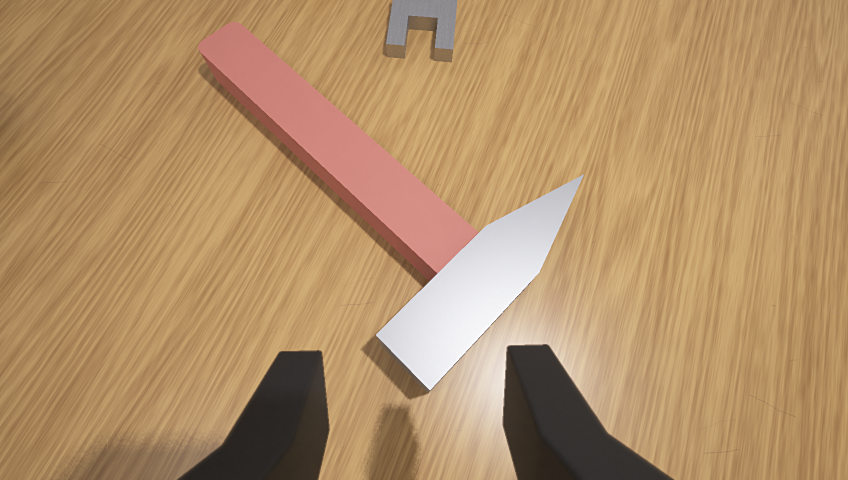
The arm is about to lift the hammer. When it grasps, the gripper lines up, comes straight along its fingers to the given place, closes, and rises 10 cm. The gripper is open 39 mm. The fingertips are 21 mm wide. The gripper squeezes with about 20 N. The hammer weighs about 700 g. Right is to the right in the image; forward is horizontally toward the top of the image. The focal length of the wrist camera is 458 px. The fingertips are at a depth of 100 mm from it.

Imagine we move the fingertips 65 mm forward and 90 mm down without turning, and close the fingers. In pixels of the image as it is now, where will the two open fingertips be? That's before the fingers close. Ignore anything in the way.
(374, 250) and (460, 248)

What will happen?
A finger hits the hammer on the way in.
